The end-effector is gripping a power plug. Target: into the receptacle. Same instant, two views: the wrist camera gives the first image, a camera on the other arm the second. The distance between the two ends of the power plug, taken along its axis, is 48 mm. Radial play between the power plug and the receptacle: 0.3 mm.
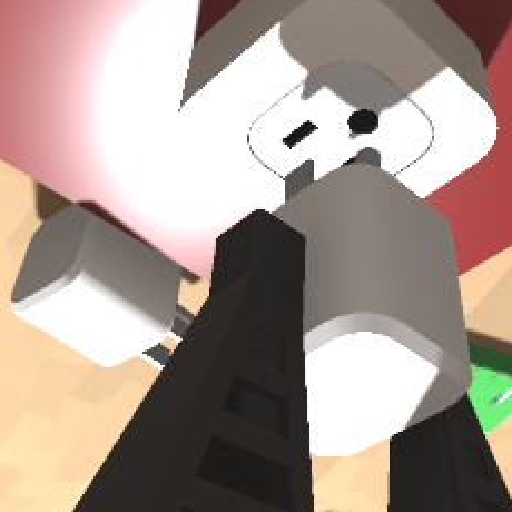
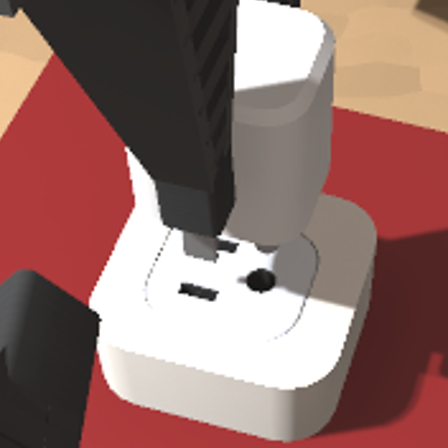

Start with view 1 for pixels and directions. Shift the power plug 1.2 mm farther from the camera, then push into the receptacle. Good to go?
Yes. It's already straight, so go ahead.
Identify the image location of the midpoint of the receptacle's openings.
(341, 138)
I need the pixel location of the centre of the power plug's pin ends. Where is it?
(344, 171)
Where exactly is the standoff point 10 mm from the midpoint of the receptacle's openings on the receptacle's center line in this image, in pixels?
(341, 173)
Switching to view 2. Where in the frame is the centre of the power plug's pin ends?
(237, 238)
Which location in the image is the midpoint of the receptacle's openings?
(233, 273)
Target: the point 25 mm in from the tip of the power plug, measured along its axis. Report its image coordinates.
(231, 148)
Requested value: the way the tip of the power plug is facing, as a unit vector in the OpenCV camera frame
[-0.06, 0.54, 0.84]
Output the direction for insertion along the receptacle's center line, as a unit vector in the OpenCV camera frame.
[-0.06, 0.53, 0.84]
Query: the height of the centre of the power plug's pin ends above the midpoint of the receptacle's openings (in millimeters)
11.0 mm
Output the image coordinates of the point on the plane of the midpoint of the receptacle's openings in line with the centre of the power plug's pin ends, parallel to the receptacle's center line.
(239, 273)
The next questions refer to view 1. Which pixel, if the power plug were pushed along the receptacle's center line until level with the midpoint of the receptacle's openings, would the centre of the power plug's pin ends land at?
(343, 133)
